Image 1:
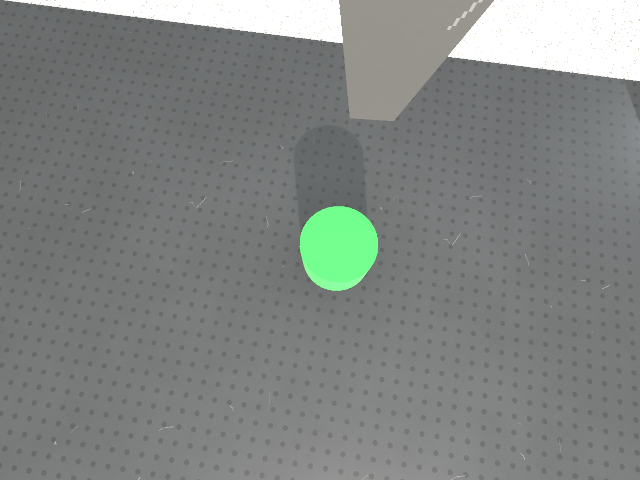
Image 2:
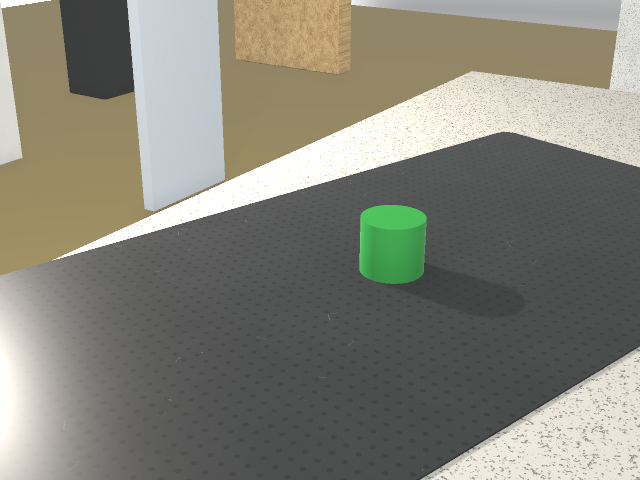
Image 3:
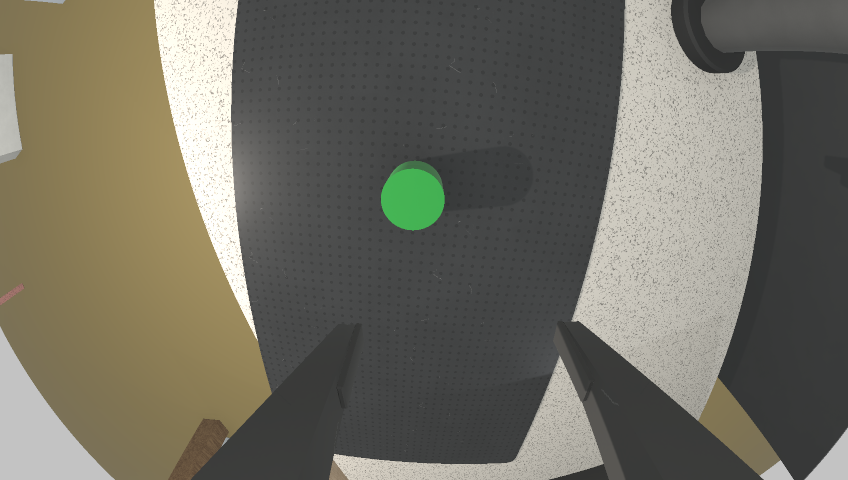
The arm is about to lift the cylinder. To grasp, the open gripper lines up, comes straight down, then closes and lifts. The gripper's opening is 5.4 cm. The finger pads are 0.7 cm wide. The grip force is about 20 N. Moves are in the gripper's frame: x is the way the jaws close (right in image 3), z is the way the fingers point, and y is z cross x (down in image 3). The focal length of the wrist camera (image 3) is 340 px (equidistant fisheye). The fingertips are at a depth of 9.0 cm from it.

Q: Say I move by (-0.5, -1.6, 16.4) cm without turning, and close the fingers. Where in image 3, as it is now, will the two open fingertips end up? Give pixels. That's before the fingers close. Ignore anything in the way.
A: (397, 171) and (473, 171)

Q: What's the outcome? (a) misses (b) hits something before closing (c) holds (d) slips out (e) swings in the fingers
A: b

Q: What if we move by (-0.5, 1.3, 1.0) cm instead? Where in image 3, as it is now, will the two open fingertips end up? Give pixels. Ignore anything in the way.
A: (358, 346) and (524, 345)

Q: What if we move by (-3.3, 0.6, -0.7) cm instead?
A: (254, 354) and (441, 366)

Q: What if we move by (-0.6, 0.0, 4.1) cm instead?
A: (367, 268) and (508, 268)

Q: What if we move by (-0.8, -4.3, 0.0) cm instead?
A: (315, 179) and (549, 179)

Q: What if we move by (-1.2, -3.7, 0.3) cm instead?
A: (305, 201) and (526, 200)

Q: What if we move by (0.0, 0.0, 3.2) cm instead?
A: (378, 278) and (527, 278)

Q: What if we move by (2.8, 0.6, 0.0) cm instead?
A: (464, 350) and (630, 338)

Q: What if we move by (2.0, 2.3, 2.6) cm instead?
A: (432, 340) and (569, 335)
